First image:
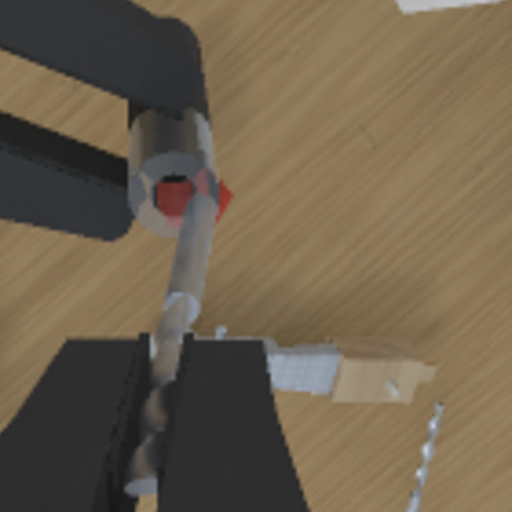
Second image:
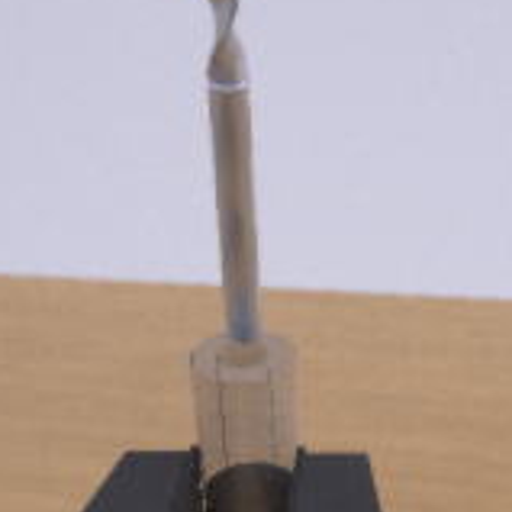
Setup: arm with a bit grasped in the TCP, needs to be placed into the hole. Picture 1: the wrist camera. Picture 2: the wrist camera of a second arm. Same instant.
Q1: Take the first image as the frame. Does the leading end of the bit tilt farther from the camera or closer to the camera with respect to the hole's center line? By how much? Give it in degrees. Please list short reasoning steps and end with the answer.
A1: Leading end at (201, 207)
50 mm back along its center line: (156, 431)
If it were straight, that would be at (228, 447)
The difference has a component of 19.9 px closer to the camera
At about 10.3 px/mm, that's 19.9 / 10.3 = 1.9 mm
Its tail end leans asin(1.9 / 50) = 2° that way, so its leading end points farther from the camera
Answer: farther, 2°
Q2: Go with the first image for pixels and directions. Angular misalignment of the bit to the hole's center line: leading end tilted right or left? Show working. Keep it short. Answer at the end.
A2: Leading end at (201, 207)
50 mm back along its center line: (156, 431)
If it were straight, that would be at (228, 447)
The difference has a component of 70.1 px left
At about 12.1 px/mm, that's 70.1 / 12.1 = 5.8 mm
Its tail end leans asin(5.8 / 50) = 7° that way, so its leading end points right
Answer: right
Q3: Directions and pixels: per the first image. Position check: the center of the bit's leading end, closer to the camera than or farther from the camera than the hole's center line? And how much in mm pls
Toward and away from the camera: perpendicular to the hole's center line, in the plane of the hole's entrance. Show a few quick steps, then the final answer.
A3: The first image: leading end at (201, 207), hole at (174, 196)
The second image: leading end at (244, 335), hole at (242, 354)
Let g be the gap along the axis, d the offset away from the first image's camera, and s the offset to the right in the first image
s ≈ 2.8 mm
In the first image it looks 1.4 mm out along the axis: 0.39 g + 0.92 d - 0.02 s = 1.4
In the second image it looks 1.9 mm out along the axis: 0.87 g + 0.18 d + 0.46 s = 1.9
Solving: g = 0.4 mm, d = 1.4 mm
Answer: farther, 1.4 mm
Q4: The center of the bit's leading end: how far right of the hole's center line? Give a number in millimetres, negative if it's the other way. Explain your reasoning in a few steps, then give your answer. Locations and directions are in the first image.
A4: Leading end at (201, 207), hole at (174, 196)
Gap along the axis ≈ 0.3 mm
Pushed straight in, it lands at (201, 206)
Its miss has a component of 26.1 px right
Scale that way ≈ 9.16 px/mm
Offset = 26.1 / 9.16 = 2.8 mm
Answer: 2.8
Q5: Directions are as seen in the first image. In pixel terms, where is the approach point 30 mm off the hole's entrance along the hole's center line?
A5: (184, 322)
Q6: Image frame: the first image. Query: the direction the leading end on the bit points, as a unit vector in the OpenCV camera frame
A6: [0.01, -0.51, 0.86]
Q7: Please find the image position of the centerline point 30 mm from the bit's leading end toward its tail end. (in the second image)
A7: (225, 36)
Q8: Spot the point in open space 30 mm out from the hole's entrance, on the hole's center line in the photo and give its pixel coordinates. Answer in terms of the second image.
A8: (218, 36)
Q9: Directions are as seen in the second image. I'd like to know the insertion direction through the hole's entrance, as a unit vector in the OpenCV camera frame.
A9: [0.01, 0.80, 0.60]
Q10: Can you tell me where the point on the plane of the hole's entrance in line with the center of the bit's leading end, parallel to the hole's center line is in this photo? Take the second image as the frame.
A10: (244, 337)
